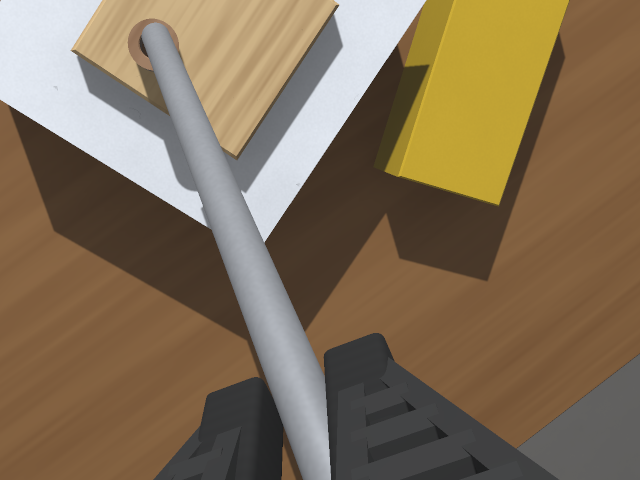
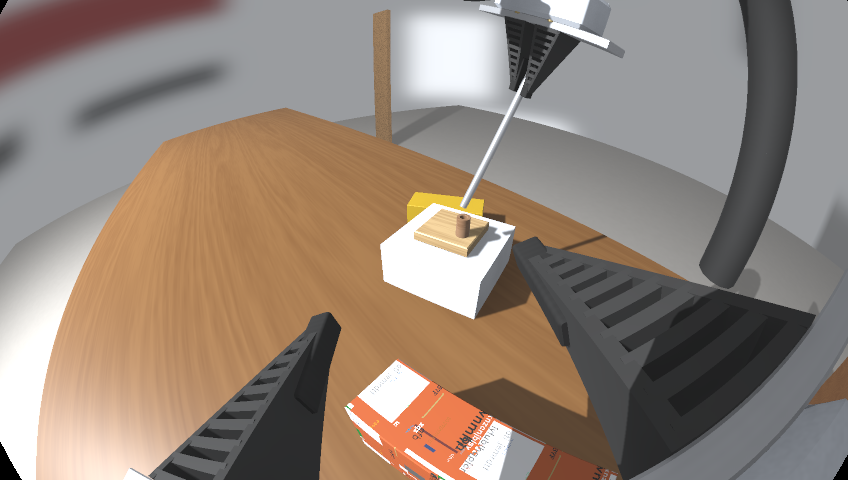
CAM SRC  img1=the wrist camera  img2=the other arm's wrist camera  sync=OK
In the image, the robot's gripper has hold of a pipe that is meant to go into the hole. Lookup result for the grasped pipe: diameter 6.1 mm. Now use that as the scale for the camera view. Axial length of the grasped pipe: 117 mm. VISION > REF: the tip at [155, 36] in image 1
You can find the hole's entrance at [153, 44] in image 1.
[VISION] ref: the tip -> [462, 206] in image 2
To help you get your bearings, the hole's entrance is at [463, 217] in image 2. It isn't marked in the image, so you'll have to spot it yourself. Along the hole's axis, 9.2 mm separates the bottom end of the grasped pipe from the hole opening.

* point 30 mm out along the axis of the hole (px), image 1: [149, 35]
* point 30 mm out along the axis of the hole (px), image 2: [466, 183]
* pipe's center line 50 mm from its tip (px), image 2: [491, 152]
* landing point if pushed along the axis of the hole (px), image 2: [462, 216]
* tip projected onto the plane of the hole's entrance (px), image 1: [156, 39]

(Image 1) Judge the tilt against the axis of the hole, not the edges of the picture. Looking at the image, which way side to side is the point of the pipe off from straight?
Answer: Left

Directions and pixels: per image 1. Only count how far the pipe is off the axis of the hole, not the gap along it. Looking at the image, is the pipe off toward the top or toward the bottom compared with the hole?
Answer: It's off toward the top of the image.

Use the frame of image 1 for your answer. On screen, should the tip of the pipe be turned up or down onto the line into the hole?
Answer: down
